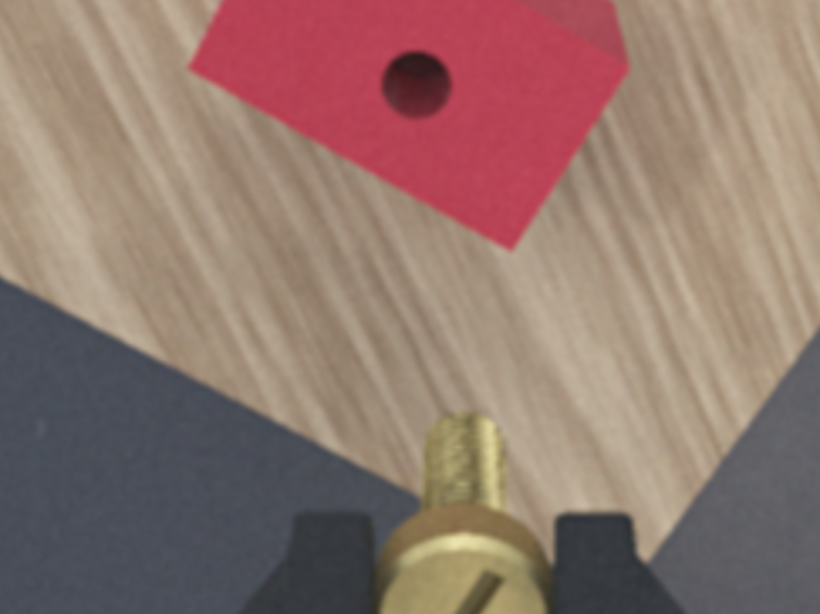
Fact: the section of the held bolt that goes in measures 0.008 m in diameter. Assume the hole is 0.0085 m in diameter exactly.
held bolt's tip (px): [464, 445]
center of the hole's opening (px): [416, 85]
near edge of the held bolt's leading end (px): [466, 410]
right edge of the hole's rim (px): [451, 87]
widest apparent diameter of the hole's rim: 71 px
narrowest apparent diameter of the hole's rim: 69 px
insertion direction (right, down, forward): [0.00, -0.45, 0.89]
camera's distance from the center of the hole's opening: 24.2 cm
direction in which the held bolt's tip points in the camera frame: [-0.01, -0.45, 0.89]
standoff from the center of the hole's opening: 59 mm
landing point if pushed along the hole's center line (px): [468, 234]
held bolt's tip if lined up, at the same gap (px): [397, 263]

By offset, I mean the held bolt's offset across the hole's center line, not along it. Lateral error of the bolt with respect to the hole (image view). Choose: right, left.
Right

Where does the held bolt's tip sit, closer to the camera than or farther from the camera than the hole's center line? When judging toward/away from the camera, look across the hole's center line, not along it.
farther

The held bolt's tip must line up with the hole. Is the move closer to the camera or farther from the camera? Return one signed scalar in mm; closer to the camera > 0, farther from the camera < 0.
18

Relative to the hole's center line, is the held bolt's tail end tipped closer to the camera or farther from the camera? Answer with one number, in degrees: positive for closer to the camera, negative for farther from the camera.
0
